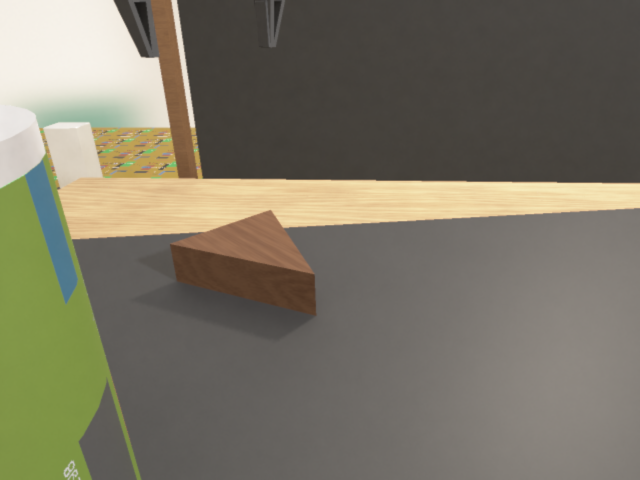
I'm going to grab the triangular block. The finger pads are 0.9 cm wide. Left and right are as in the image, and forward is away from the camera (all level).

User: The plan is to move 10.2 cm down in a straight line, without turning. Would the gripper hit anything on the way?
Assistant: Yes.
